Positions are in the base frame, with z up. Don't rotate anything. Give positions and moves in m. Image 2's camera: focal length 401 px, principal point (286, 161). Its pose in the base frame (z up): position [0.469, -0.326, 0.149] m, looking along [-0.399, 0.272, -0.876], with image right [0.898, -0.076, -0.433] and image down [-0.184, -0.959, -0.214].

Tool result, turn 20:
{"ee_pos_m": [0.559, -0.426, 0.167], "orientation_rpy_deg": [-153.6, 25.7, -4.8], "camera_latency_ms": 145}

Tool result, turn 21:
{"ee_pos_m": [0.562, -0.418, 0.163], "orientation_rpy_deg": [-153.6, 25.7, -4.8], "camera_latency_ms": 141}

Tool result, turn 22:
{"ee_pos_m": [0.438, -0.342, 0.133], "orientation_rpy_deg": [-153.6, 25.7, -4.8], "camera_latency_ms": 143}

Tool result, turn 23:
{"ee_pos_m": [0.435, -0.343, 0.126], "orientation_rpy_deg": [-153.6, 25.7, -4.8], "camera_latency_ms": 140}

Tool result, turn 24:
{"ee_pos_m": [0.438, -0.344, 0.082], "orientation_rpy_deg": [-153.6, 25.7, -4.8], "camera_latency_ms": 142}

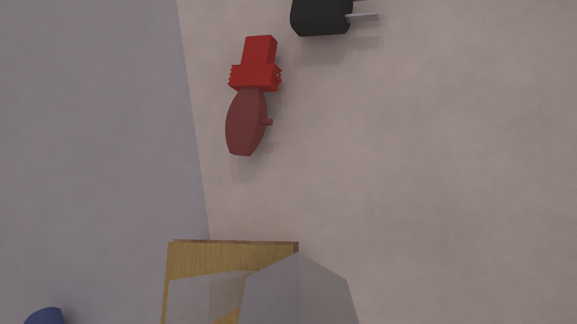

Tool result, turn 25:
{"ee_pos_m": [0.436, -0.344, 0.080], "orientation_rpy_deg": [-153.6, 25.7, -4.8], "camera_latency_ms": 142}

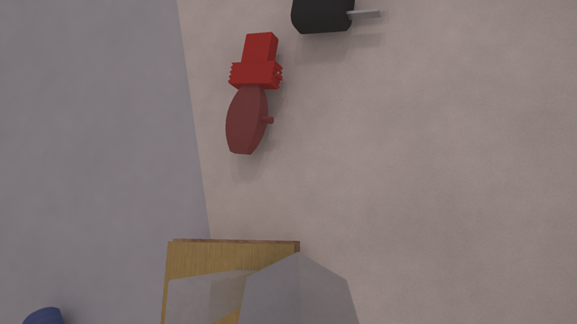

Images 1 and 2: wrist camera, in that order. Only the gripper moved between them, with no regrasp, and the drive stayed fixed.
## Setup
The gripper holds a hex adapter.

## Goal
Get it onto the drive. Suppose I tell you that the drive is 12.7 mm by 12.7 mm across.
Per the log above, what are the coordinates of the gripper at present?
[0.436, -0.344, 0.080]
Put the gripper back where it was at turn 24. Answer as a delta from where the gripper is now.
[0.002, 0.000, 0.002]
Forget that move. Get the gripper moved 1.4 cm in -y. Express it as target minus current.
[0.000, -0.014, 0.000]
